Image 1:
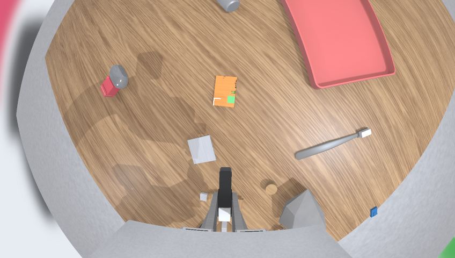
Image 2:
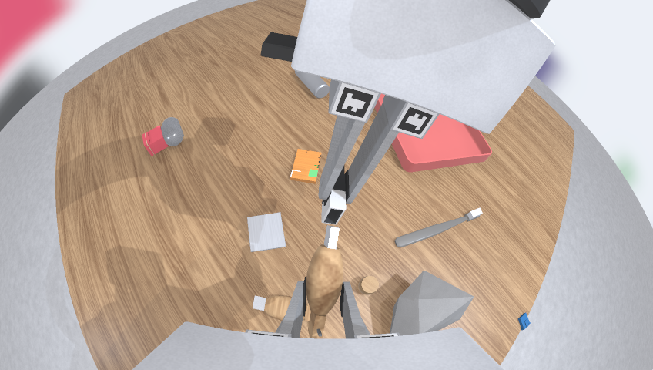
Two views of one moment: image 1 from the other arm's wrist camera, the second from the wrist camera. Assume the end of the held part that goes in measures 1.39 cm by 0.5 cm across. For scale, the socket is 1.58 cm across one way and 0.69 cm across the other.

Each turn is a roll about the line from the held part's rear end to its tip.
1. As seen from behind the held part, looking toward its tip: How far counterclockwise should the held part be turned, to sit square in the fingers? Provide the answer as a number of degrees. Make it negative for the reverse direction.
10

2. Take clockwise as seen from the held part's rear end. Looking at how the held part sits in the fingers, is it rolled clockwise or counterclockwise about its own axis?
Clockwise
